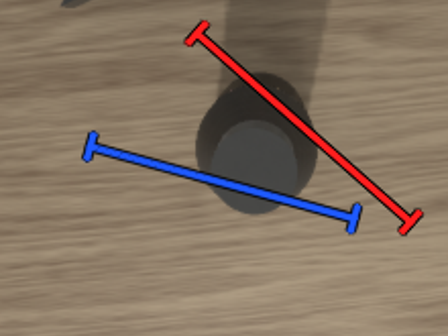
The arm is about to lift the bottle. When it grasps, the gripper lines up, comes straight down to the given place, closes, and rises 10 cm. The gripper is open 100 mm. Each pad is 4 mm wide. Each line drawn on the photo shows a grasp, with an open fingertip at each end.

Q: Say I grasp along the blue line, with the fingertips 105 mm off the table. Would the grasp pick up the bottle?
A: No
